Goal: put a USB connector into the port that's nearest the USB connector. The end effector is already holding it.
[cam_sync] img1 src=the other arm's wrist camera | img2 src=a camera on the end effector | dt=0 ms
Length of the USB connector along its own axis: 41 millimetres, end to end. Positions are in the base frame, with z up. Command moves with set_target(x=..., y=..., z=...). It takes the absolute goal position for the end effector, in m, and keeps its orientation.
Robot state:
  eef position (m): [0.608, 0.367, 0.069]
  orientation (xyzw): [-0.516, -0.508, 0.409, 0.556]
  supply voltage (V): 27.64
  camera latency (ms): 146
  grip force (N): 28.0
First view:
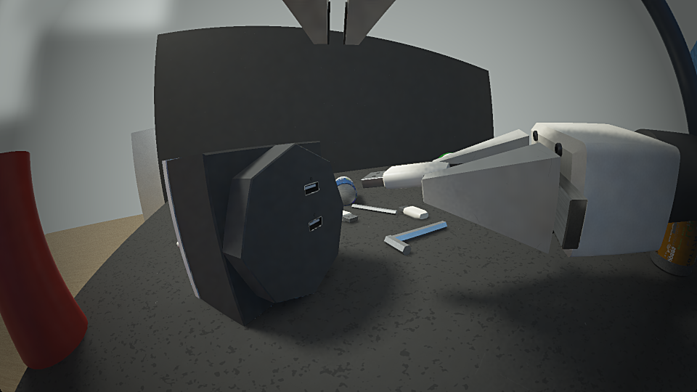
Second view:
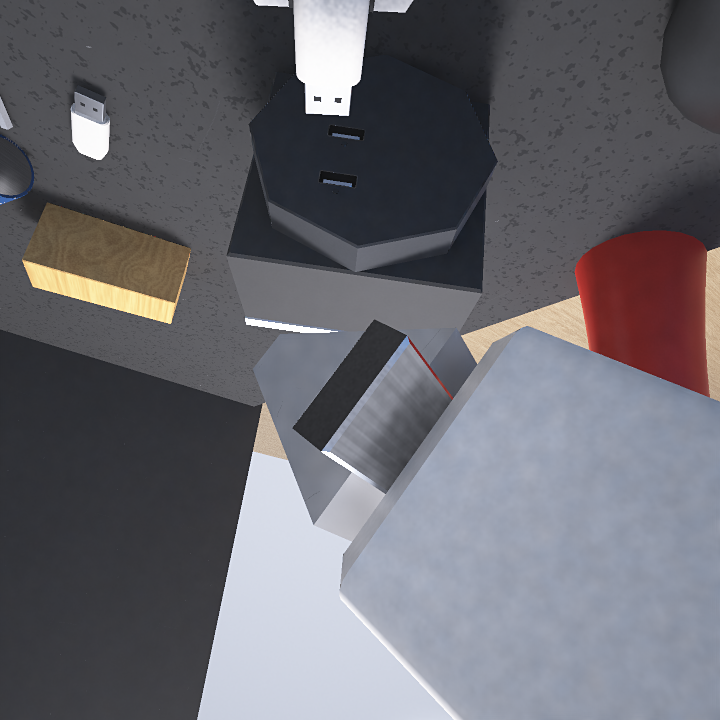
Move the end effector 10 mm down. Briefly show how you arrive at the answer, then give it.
Now at [0.608, 0.367, 0.069]
Move by [0.000, 0.000, -0.010]
x: 0.608 + 0.000 = 0.608
y: 0.367 + 0.000 = 0.367
z: 0.069 - 0.010 = 0.059
=> set_target(x=0.608, y=0.367, z=0.059)

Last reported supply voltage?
27.64 V
